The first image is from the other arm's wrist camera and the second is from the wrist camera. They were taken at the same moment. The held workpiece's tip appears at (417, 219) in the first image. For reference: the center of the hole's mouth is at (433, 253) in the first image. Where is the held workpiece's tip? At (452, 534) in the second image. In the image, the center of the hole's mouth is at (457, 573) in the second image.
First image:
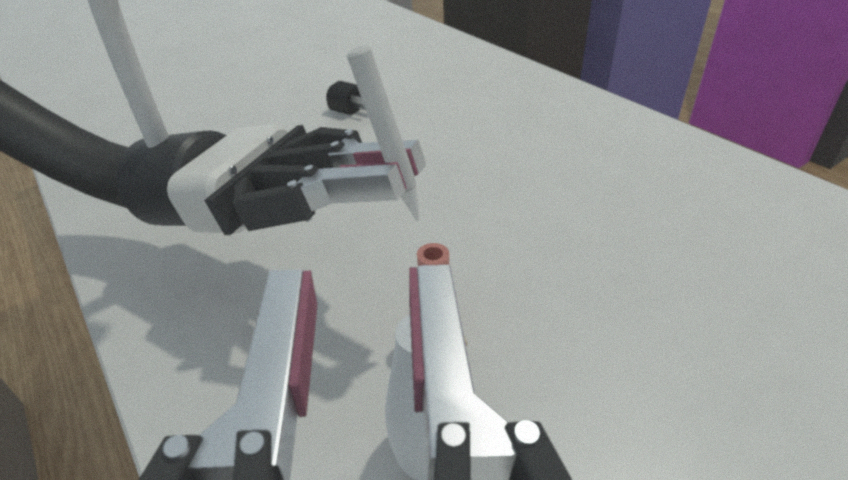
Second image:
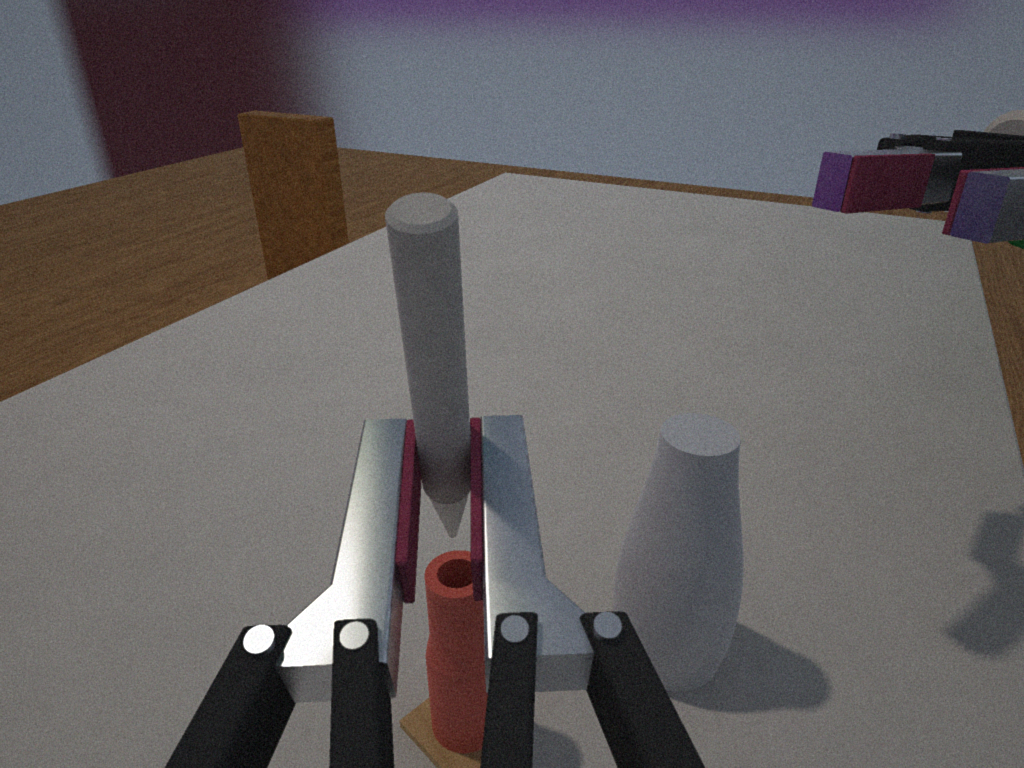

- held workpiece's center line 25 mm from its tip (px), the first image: (403, 178)
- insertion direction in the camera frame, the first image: [0.05, 0.76, 0.64]
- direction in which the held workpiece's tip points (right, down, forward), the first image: [0.29, 0.80, 0.52]
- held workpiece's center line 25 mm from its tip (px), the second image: (446, 471)
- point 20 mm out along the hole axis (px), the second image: (454, 515)
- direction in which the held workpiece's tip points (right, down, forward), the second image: [-0.01, 0.71, 0.71]
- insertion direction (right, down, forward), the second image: [0.00, 0.87, 0.49]
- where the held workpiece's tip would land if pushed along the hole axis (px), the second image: (456, 595)
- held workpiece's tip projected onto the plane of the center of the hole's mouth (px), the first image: (419, 249)

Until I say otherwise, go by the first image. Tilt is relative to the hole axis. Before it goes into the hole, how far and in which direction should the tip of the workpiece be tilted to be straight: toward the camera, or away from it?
7° away from the camera

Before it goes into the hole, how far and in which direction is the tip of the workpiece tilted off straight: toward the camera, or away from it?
7° toward the camera

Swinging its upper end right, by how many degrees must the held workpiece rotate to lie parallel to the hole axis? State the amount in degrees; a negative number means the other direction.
14

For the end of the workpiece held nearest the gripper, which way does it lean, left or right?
left

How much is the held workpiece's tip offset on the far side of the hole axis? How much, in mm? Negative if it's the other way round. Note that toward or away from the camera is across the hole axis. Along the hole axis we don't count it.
3.6

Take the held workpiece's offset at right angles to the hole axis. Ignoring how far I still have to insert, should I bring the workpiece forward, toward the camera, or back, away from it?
I should bring it forward.
